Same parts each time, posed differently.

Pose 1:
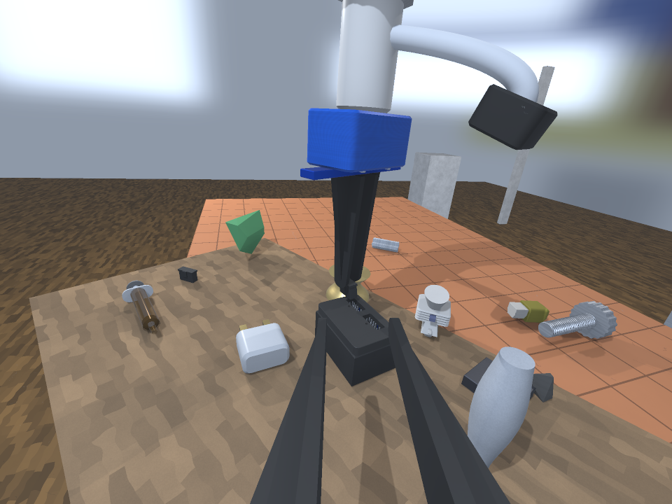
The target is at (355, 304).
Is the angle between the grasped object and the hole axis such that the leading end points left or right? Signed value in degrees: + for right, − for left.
+9

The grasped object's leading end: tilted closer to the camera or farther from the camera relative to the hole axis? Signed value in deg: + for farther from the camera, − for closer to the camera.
-1

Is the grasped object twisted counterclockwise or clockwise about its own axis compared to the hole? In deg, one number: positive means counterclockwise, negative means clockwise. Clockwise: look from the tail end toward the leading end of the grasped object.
-2
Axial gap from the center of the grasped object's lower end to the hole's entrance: 3.0 mm

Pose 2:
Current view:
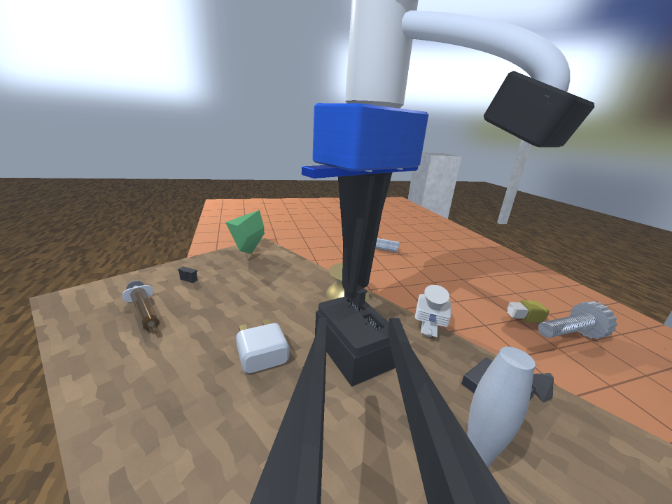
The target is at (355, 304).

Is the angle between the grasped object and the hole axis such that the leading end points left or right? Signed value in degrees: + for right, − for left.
0

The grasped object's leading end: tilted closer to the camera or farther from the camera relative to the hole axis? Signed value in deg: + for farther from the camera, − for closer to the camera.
0

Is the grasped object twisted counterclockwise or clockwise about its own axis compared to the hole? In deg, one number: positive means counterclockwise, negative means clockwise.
+7
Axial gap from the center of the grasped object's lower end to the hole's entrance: 5.9 mm

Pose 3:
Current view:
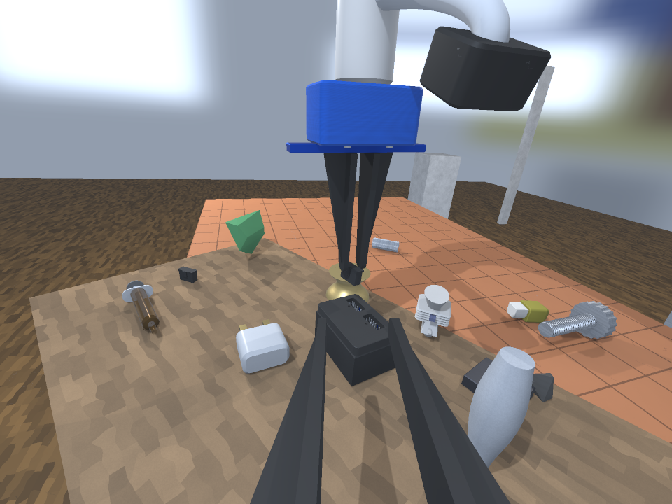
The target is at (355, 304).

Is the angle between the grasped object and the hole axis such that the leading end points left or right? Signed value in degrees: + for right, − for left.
-3

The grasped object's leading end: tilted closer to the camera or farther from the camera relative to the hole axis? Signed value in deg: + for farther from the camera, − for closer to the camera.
-2

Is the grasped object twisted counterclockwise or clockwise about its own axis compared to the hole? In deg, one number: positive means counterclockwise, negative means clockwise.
+7
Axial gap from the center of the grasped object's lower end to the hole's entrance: 20.2 mm

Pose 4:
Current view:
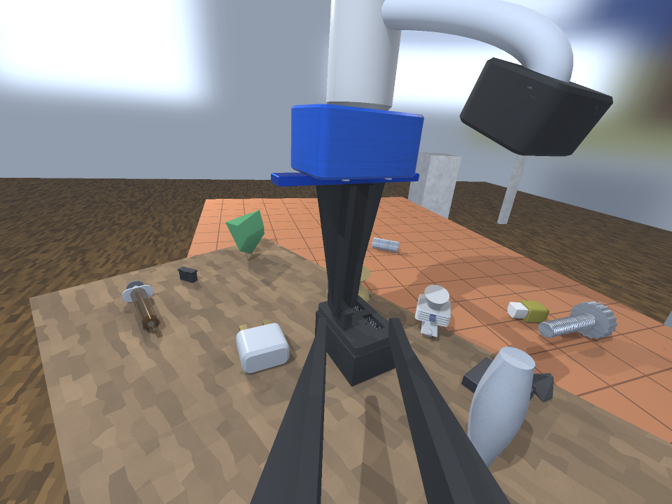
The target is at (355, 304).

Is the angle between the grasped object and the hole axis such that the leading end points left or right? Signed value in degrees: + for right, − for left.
0

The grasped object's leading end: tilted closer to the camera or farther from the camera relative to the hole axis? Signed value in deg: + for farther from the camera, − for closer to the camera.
+2

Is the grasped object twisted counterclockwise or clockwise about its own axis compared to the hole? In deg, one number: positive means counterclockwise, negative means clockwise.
0
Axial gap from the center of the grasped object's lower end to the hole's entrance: 2.7 mm

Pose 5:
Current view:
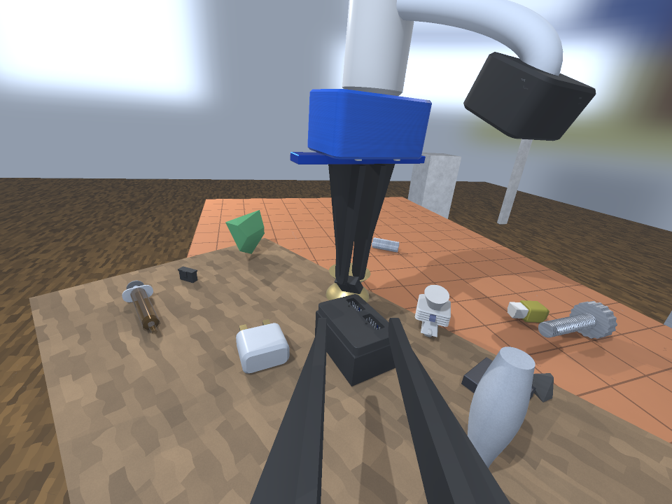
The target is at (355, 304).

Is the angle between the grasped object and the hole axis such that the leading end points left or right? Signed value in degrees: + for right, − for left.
+25

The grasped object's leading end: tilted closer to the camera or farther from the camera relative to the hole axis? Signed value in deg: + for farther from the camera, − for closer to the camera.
+24

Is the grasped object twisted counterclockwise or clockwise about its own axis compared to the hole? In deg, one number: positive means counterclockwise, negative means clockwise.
+29
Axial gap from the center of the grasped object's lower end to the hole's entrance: 15.7 mm
